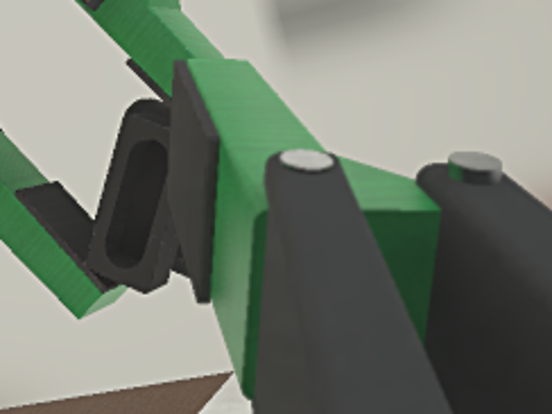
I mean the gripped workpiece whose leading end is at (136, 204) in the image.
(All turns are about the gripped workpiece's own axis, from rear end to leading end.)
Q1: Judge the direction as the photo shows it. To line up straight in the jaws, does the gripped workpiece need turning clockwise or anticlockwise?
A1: clockwise
